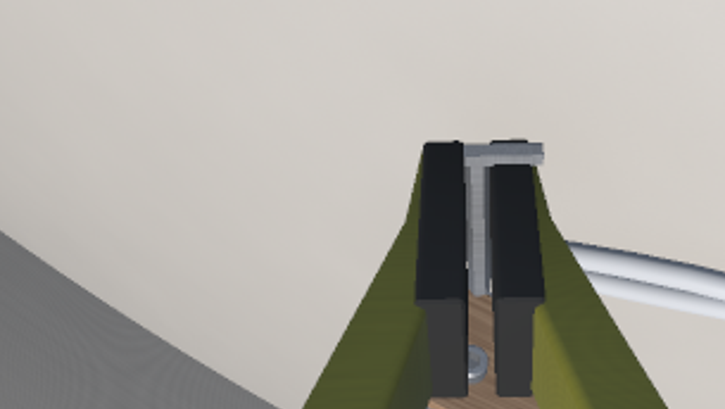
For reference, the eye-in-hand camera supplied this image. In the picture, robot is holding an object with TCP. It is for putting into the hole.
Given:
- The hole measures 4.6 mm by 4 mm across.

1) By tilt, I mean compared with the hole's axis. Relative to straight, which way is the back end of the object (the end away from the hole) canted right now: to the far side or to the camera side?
Far side

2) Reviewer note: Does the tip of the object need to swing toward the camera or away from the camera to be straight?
The tip needs to swing 21° away from the camera.

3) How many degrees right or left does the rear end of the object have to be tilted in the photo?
6° right.

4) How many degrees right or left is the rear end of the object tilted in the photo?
6° left.
